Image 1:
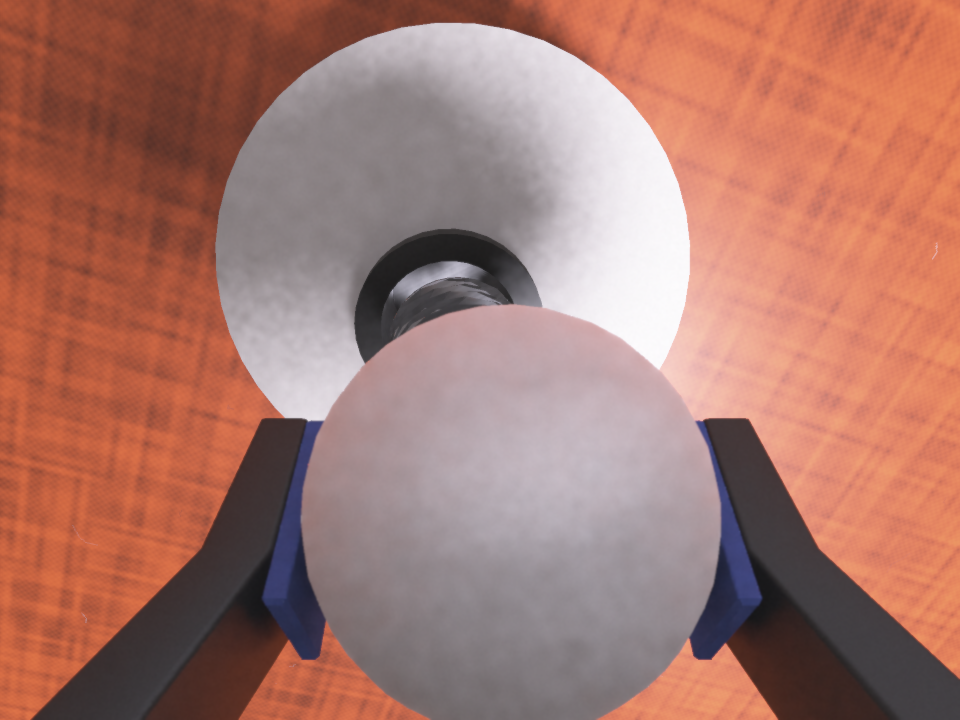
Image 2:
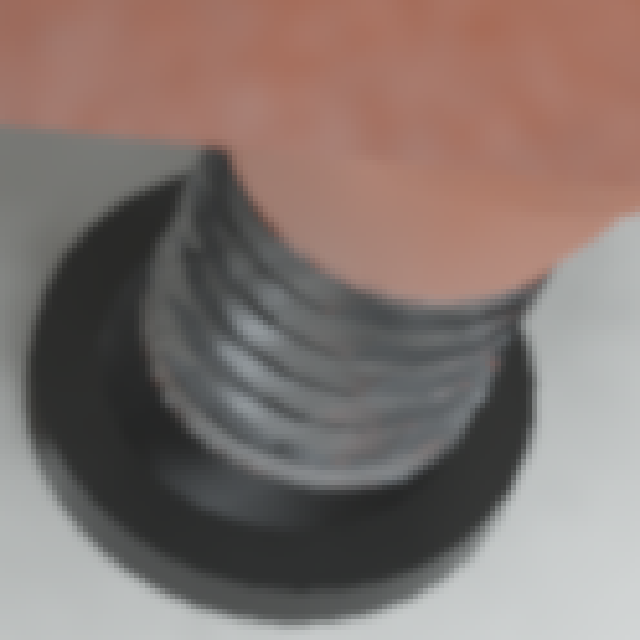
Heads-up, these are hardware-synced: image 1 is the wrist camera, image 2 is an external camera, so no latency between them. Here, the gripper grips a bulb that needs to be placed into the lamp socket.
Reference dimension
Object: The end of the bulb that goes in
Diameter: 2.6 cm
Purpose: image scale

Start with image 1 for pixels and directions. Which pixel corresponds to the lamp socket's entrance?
(450, 328)

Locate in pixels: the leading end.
(454, 339)

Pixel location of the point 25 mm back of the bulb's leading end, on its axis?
(472, 393)

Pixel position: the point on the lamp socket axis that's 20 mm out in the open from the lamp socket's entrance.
(449, 369)

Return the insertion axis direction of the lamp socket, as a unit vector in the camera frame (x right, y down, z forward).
[-0.04, -0.39, 0.92]

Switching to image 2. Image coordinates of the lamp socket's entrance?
(283, 370)

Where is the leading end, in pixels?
(305, 346)

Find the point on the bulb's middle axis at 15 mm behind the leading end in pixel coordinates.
(365, 230)

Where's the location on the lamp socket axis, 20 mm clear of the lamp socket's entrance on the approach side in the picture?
(331, 215)

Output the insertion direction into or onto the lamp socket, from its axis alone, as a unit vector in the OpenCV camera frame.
[-0.02, 0.49, 0.87]

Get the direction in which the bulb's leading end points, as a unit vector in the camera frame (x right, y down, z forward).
[-0.13, 0.49, 0.86]

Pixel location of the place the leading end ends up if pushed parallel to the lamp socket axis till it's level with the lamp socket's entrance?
(295, 378)

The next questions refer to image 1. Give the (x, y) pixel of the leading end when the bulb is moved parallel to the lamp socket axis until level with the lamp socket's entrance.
(454, 331)

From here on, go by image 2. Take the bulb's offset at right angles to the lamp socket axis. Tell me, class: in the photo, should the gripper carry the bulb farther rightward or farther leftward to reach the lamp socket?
It should carry it farther leftward.

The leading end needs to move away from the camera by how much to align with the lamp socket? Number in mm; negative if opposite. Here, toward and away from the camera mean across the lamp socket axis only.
0.4

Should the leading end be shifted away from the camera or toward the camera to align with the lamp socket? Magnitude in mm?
0.4 mm away

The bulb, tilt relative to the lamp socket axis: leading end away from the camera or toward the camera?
toward

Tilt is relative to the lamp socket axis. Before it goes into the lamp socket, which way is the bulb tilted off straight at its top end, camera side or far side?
Far side

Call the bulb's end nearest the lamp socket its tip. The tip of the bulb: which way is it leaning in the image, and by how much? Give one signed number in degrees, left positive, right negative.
6°

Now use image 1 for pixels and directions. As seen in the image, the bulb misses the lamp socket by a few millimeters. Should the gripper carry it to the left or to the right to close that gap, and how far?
To the left, 0.9 mm

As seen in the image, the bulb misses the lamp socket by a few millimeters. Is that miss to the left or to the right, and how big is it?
To the right, 0.9 mm

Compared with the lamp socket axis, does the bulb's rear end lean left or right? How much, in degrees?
6° right

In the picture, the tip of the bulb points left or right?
left
